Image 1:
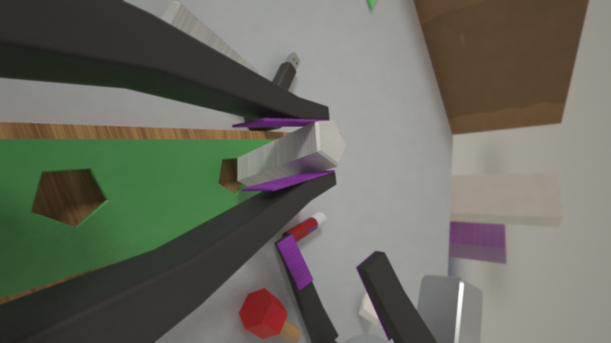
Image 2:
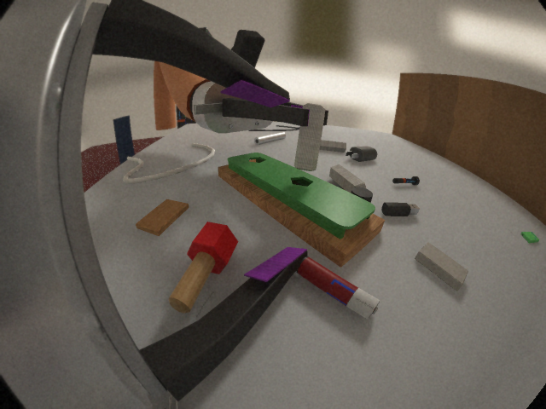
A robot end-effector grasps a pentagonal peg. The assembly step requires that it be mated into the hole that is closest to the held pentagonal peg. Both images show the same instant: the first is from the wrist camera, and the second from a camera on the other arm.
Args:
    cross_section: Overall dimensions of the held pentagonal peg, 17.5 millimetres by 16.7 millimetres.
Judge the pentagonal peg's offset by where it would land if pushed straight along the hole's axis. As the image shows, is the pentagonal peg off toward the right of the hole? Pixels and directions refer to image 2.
Yes
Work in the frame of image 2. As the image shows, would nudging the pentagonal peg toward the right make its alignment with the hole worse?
Yes
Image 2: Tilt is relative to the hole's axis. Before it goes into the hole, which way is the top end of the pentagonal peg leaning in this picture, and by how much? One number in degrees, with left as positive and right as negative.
-3°
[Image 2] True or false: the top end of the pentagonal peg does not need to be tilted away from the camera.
True
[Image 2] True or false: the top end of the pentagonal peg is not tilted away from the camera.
False
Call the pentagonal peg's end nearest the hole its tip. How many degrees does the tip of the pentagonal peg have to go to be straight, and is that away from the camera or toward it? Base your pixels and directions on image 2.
12°, away from the camera
